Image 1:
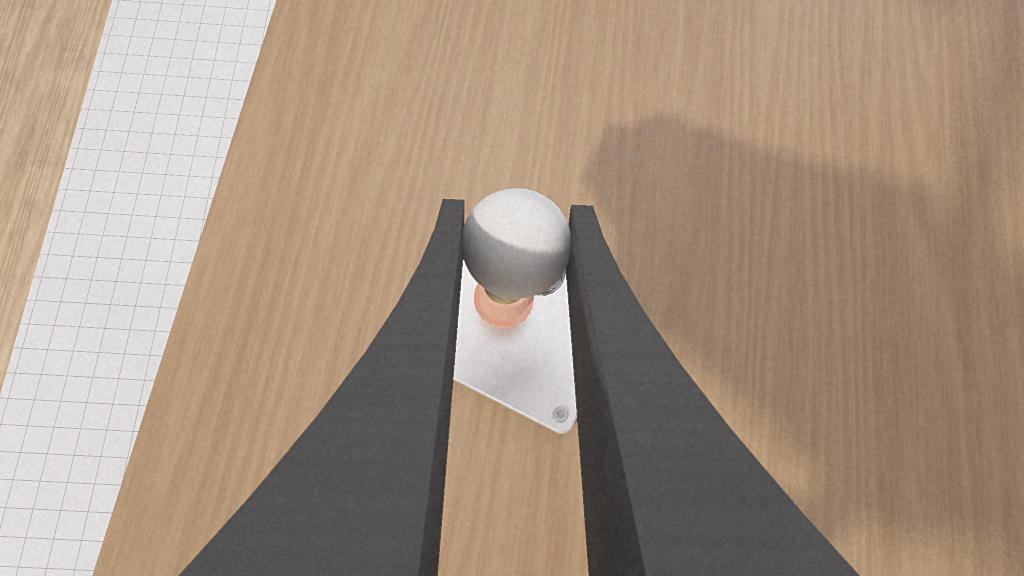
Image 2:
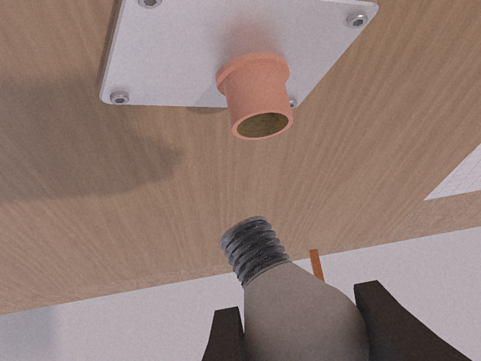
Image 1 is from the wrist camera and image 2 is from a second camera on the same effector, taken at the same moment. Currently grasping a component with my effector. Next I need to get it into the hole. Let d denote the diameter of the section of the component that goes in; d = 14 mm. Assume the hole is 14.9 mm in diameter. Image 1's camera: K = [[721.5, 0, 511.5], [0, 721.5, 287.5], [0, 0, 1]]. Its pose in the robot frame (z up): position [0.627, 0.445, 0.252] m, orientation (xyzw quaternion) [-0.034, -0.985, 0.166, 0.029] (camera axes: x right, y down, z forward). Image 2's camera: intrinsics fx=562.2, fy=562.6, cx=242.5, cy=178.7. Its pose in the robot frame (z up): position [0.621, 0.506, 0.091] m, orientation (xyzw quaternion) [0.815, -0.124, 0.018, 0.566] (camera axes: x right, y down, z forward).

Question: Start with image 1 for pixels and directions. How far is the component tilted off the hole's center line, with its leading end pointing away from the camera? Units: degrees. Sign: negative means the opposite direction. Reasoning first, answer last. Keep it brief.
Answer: Leading end at [543, 273]
30 mm back along its center line: [517, 244]
If it were straight, that would be at [553, 232]
The difference has a component of 15.7 px towards the camera
At about 3.58 px/mm, that's 15.7 / 3.58 = 4.4 mm
Its back end leans asin(4.4 / 30) = 8° that way, so its leading end points away from the camera
Answer: 8
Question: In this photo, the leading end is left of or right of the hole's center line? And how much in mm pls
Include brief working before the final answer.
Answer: Leading end at [543, 273], hole at [505, 283]
Gap along the axis ≈ 31.3 mm
Pushed straight in, it lands at [535, 305]
Its miss has a component of 33.7 px right
Scale that way ≈ 2.96 px/mm
Offset = 33.7 / 2.96 = 11.4 mm
Answer: right, 11.4 mm
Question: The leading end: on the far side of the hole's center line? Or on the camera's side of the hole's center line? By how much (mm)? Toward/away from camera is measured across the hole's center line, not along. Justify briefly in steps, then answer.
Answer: Image 1: leading end at [543, 273], hole at [505, 283]
Image 2: leading end at [243, 231], hole at [262, 125]
Let g be the gap along the axis, d the offset away from image 1's camera, and s the offset to the right in image 1
s ≈ 11.4 mm
In image 1 it looks 4.2 mm out along the axis: 0.34 g + 0.94 d - 0.06 s = 4.2
In image 2 it looks 24.6 mm out along the axis: 0.9 g + 0.43 d - 0.08 s = 24.6
Solving: g = 31.3 mm, d = -6.1 mm
Answer: camera's side, 6.1 mm
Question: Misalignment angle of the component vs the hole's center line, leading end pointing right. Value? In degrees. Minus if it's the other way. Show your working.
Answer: Leading end at [543, 273]
30 mm back along its center line: [517, 244]
If it were straight, that would be at [553, 232]
The difference has a component of 34.1 px left
At about 3.9 px/mm, that's 34.1 / 3.9 = 8.7 mm
Its back end leans asin(8.7 / 30) = 17° that way, so its leading end points right
Answer: 17
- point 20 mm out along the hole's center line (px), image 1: [507, 262]
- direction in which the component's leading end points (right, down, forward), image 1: [0.27, 0.23, 0.94]
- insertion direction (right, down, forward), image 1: [-0.05, 0.33, 0.94]
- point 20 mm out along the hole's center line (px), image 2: [276, 191]
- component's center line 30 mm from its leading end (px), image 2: [303, 339]
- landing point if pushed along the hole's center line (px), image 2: [223, 120]
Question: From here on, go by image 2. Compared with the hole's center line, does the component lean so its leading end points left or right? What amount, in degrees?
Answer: left, 18°
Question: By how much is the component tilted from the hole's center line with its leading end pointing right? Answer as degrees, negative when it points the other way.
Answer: -18
